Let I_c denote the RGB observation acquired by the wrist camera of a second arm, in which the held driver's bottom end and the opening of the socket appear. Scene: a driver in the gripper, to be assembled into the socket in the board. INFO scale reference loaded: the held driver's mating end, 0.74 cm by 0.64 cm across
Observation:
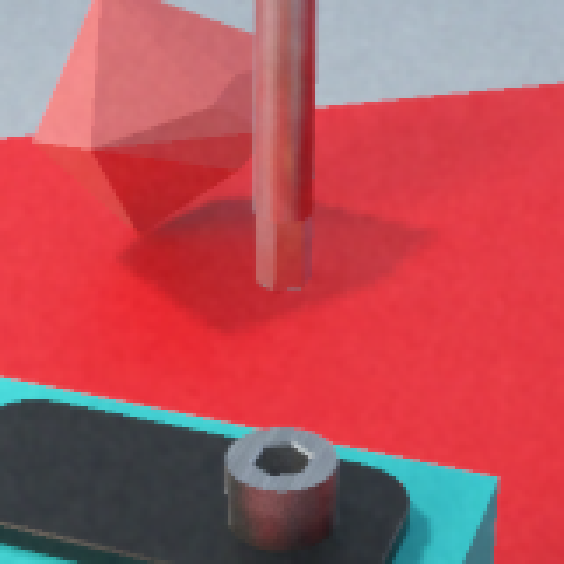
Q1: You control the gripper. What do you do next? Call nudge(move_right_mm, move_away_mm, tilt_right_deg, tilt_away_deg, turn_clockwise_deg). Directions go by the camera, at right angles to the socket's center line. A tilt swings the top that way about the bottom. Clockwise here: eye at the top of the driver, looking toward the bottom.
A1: nudge(-0.5, -1.4, -1, 0, 1)
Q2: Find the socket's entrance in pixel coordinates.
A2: [281, 458]
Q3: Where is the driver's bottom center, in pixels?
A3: [283, 281]
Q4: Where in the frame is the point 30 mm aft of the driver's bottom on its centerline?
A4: [285, 57]
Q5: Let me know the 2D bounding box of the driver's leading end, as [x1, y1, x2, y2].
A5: [260, 270, 307, 292]
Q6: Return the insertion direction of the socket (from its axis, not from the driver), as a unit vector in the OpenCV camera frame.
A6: [0.04, 0.88, 0.46]
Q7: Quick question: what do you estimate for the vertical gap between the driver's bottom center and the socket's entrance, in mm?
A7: 26.3 mm
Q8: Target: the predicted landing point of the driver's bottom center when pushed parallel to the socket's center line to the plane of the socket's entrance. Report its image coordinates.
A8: [285, 452]
